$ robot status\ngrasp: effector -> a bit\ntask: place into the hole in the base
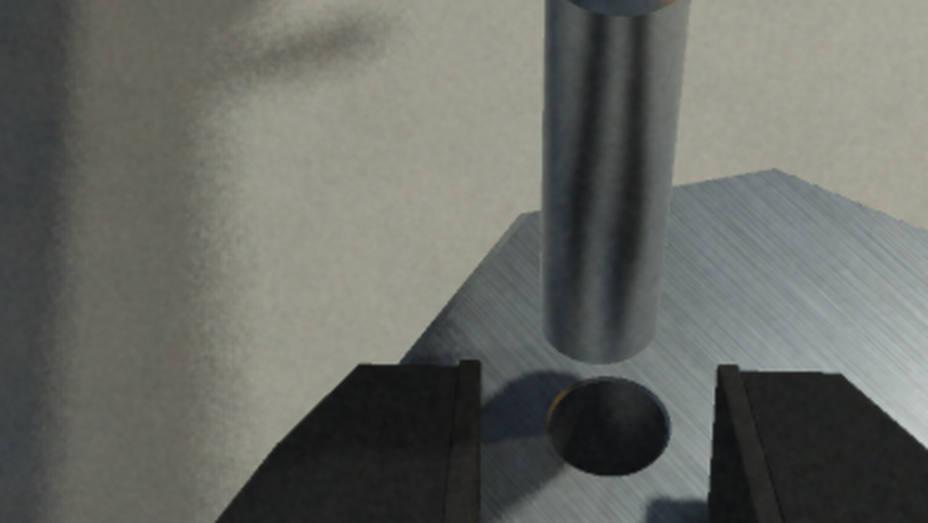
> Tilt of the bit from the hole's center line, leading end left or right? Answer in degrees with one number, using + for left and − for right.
0
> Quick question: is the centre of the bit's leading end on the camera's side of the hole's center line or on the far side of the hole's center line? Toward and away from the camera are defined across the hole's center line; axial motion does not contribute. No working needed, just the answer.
far side
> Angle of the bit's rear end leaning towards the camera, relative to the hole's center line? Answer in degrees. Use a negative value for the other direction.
0
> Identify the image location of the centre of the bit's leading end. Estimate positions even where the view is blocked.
(598, 325)
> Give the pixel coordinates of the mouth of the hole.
(608, 425)
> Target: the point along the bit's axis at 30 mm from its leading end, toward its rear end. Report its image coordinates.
(613, 71)
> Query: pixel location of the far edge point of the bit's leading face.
(601, 289)
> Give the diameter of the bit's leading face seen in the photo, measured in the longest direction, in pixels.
94 px
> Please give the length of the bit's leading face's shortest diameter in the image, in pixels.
73 px
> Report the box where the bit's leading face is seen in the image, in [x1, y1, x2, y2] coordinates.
[551, 289, 645, 362]
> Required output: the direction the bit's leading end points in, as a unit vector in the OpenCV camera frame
[-0.02, 0.57, 0.82]
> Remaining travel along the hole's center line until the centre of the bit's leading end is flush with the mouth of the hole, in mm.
8.1 mm
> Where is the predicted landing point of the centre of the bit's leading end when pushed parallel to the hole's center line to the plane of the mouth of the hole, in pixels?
(594, 381)
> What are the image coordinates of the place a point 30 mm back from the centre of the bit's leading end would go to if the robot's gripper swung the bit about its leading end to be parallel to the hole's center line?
(615, 69)
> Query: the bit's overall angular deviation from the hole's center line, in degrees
0 deg
